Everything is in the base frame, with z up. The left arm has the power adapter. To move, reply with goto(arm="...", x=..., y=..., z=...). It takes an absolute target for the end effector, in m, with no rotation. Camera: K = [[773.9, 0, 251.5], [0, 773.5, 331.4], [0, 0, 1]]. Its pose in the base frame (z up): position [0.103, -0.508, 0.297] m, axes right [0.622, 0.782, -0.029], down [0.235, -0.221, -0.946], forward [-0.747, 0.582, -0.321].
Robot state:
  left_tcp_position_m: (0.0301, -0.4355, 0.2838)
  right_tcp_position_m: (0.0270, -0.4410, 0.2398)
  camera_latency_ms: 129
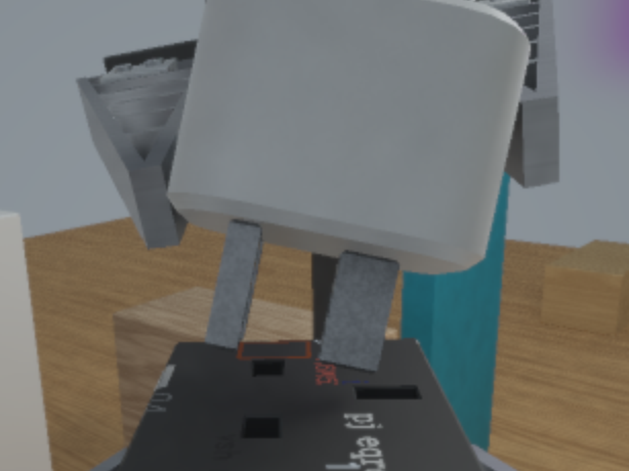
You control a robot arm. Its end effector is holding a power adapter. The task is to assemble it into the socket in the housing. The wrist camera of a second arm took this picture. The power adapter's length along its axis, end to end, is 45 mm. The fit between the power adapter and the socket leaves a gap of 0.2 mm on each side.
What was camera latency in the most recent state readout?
129 ms
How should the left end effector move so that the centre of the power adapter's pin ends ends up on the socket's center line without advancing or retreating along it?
goto(arm="left", x=0.0337, y=-0.4314, z=0.2838)
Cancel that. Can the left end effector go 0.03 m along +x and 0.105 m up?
goto(arm="left", x=0.0601, y=-0.4355, z=0.3888)
